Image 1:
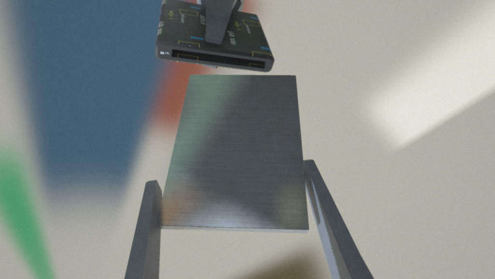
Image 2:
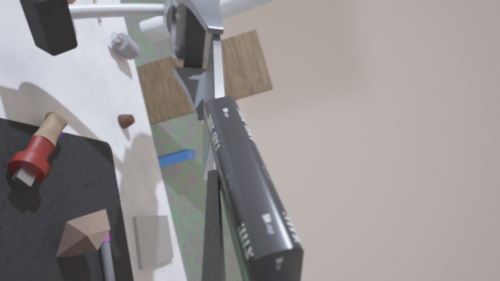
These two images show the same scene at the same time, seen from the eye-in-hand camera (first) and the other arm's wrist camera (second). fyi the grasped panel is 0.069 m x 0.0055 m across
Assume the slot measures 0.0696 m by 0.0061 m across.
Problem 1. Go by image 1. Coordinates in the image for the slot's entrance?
(220, 59)

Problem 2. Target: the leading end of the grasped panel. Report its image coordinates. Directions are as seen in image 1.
(242, 77)

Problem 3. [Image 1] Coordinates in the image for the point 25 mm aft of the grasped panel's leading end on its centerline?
(240, 106)

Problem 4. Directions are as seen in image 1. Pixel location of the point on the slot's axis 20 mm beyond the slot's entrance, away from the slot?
(223, 75)

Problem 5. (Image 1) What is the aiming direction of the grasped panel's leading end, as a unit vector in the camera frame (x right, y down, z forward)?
[0.04, -0.82, 0.58]

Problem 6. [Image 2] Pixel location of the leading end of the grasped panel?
(212, 150)

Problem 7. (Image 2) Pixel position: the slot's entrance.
(229, 167)

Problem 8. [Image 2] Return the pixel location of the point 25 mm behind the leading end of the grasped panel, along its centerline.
(211, 122)

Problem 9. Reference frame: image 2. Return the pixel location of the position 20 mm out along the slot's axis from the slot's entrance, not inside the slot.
(222, 144)

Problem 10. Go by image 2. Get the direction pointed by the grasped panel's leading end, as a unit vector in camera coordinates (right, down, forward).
[0.10, 0.74, -0.66]

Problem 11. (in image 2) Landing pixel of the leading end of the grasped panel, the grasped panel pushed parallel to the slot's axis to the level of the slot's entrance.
(221, 184)

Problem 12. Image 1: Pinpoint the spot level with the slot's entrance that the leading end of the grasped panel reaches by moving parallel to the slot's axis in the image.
(237, 54)

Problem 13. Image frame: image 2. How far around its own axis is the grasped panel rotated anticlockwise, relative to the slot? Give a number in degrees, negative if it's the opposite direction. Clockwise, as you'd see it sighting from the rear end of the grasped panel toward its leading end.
15

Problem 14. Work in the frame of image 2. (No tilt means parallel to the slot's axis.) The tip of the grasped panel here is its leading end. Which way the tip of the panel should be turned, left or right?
It should be turned to the right.

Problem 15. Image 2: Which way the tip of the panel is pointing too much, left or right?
It points too much to the left.

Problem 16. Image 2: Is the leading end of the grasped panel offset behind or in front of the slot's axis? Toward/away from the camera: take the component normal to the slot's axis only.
behind

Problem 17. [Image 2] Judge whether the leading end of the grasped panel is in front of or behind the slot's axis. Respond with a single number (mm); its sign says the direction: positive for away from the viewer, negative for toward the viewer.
10.8

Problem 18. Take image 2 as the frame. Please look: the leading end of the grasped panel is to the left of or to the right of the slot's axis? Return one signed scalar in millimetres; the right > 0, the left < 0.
-6.7

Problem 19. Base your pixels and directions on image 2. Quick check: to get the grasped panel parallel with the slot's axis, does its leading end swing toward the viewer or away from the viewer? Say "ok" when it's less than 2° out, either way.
toward

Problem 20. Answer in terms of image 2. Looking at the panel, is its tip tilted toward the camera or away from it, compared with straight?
away

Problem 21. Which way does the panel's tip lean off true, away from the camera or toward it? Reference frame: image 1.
Toward

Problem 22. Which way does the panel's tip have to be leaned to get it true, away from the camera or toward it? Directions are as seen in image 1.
Away
